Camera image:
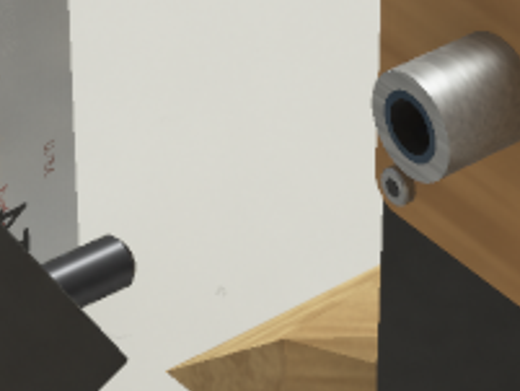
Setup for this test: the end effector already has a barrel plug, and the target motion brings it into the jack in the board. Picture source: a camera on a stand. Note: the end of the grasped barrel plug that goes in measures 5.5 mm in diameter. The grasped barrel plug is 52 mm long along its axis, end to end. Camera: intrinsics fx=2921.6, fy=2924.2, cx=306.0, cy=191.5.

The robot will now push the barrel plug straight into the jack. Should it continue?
Yes. It's lined up and straight, so slide it straight in.
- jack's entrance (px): (410, 127)
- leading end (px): (124, 257)
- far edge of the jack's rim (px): (395, 133)
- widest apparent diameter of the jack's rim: 61 px
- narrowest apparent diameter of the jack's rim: 33 px
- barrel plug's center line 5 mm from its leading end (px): (81, 277)
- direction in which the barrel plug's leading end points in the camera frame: [0.78, -0.36, 0.50]
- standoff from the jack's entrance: 36.2 mm
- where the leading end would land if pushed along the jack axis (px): (410, 124)
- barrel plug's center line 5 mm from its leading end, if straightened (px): (81, 277)
